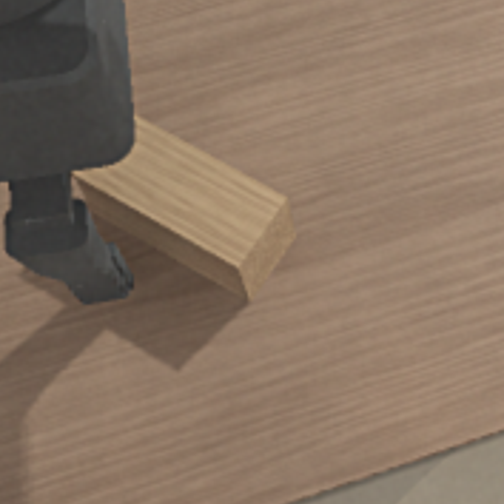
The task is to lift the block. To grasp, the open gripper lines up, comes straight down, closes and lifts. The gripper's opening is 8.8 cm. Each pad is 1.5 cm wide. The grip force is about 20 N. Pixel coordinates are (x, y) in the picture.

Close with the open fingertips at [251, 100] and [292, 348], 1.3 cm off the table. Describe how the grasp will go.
It slips out as the fingers close.
